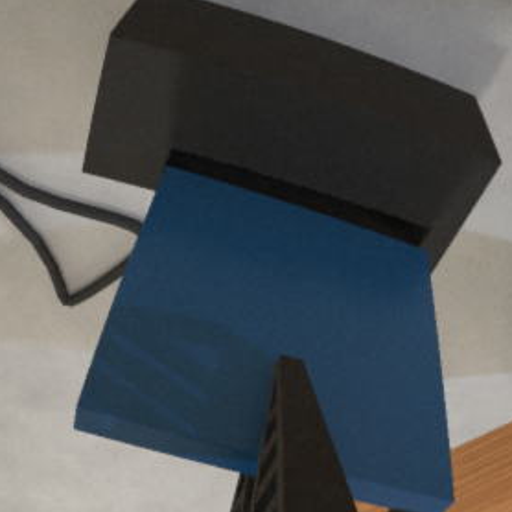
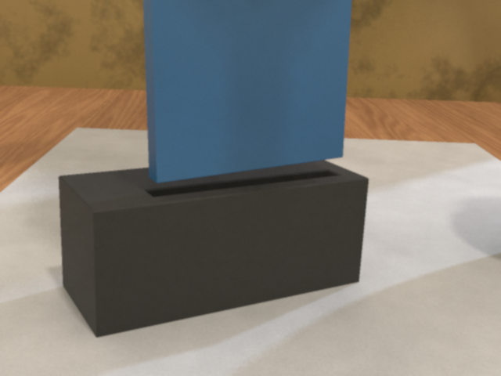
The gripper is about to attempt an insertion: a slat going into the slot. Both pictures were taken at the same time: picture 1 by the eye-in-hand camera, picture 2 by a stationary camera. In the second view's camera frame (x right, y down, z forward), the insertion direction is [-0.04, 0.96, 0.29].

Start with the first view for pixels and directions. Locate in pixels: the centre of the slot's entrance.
(299, 199)
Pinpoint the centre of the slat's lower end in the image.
(296, 217)
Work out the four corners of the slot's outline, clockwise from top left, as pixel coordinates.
(170, 148), (429, 229), (417, 249), (163, 172)
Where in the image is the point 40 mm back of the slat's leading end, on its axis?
(284, 328)
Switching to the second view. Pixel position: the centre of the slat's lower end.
(251, 167)
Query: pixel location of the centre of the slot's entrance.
(248, 181)
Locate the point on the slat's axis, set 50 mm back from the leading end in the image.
(254, 8)
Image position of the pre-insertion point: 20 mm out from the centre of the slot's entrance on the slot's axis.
(251, 122)
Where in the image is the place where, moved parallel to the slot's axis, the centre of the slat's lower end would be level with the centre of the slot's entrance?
(251, 183)
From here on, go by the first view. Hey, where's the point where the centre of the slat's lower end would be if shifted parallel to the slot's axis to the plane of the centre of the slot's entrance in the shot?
(297, 204)
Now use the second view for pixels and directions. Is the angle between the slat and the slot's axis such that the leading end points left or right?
right
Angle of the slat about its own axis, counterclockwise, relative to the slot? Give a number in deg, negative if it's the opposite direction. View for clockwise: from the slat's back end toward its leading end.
0
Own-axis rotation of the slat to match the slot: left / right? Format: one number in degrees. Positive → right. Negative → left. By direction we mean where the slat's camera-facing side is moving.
0
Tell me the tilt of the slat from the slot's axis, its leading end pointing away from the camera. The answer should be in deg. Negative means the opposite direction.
1
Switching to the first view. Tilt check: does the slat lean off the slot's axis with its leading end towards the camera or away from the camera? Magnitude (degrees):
away, 1°
